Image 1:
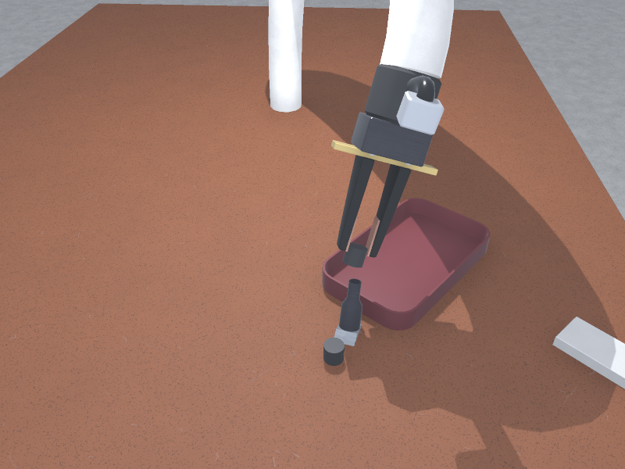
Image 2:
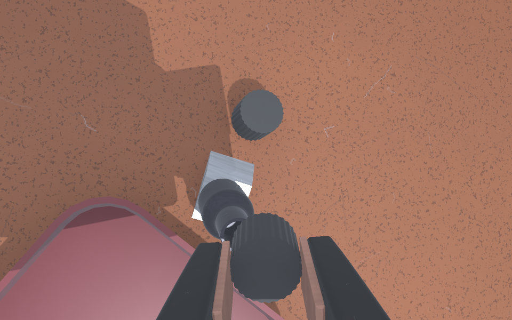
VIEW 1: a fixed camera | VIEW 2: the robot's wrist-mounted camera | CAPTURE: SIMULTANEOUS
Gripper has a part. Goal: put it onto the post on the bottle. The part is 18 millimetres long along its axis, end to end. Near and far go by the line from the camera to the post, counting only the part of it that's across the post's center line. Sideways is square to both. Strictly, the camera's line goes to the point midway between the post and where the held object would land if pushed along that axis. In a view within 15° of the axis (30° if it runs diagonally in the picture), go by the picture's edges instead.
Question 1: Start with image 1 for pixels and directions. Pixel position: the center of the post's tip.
(355, 281)

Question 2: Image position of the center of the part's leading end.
(352, 263)

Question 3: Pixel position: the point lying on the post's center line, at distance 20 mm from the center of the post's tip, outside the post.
(357, 262)

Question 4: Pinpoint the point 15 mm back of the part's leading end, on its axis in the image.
(356, 249)

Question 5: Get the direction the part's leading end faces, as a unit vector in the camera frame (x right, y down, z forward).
[-0.26, 0.93, 0.25]

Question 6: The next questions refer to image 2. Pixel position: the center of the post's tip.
(238, 235)

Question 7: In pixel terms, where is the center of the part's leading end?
(264, 243)

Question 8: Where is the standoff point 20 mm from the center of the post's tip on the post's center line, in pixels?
(247, 254)

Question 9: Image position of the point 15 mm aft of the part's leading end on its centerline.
(265, 265)

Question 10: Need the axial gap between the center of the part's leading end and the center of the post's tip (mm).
20 mm

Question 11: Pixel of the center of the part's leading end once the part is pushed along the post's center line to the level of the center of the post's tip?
(253, 224)

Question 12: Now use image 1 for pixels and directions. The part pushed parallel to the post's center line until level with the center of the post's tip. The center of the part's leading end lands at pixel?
(350, 282)

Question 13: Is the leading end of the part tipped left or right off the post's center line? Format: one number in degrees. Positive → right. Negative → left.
-9

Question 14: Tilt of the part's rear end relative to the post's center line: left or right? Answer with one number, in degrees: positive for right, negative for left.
9

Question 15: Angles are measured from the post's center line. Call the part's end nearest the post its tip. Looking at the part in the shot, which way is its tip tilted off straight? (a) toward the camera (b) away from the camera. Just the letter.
a

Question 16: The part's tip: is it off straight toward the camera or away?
Toward, by 7°.

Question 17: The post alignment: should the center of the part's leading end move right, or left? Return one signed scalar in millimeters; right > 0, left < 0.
5

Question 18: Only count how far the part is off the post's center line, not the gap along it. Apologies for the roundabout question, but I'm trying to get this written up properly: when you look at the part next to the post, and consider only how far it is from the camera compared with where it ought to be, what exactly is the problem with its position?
It's too close to the camera

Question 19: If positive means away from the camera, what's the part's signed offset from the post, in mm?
-4 mm

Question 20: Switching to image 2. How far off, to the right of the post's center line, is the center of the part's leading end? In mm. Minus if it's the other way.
6
